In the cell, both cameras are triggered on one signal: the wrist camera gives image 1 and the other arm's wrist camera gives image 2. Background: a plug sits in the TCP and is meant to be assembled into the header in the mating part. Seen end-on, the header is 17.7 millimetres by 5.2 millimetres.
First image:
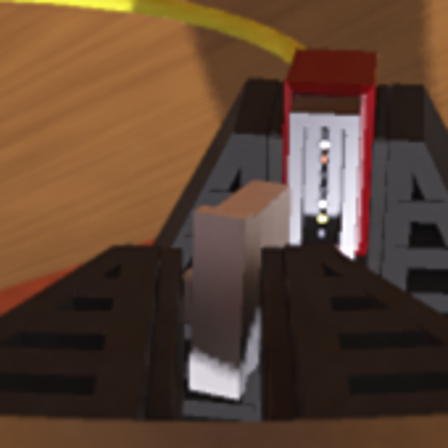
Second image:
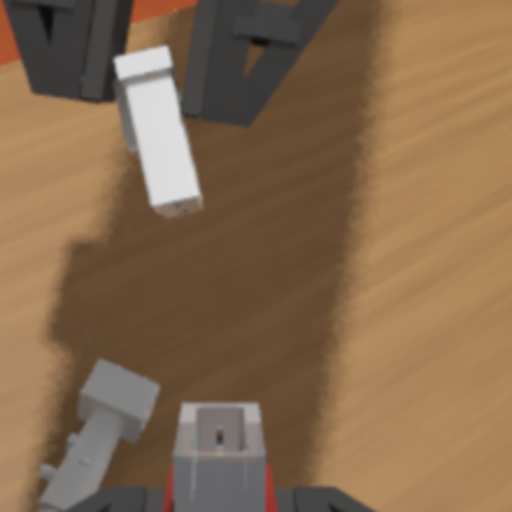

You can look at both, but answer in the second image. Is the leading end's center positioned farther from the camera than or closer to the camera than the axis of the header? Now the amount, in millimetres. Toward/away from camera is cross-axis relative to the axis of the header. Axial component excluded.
1.9 mm farther

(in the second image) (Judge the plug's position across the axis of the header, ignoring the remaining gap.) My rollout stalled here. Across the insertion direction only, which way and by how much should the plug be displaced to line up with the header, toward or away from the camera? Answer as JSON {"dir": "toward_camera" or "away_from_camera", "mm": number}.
{"dir": "toward_camera", "mm": 1.9}

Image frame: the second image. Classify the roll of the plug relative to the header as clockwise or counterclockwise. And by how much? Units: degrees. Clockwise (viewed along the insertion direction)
0°

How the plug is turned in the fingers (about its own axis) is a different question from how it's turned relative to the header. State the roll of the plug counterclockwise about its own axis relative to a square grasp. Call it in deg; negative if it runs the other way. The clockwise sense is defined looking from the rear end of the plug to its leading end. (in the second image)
-2

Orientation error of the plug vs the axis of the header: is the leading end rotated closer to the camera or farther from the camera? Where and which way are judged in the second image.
Closer

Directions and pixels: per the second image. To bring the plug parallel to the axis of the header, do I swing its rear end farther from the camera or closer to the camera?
Closer

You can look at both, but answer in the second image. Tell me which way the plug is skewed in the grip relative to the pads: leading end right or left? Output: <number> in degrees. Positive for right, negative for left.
22

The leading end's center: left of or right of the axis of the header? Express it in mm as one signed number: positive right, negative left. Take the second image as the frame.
-4.0

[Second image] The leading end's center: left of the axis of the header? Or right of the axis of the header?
Left

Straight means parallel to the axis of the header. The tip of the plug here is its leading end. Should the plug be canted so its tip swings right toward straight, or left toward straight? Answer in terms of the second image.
Left

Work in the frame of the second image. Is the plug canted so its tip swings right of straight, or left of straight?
Right
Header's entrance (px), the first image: (322, 194)
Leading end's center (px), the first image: (268, 258)
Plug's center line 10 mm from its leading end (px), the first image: (233, 291)
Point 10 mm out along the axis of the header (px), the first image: (315, 228)
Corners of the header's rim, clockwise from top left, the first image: (302, 126), (346, 128), (340, 259), (299, 257)
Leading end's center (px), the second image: (180, 209)
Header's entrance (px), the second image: (219, 427)
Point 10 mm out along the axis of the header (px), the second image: (220, 329)
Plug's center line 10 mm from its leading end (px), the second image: (158, 113)
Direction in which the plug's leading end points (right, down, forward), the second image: [0.22, 0.97, -0.07]
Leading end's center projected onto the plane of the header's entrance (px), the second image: (180, 422)
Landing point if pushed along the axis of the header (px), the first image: (289, 178)

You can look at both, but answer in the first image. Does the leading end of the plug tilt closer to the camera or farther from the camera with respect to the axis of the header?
Farther

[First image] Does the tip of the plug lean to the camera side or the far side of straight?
It leans to the far side, by 4°.

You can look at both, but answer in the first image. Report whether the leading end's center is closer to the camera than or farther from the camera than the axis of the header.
Closer

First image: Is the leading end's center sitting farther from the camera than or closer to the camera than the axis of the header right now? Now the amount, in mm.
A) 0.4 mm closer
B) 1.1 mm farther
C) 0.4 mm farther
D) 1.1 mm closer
D
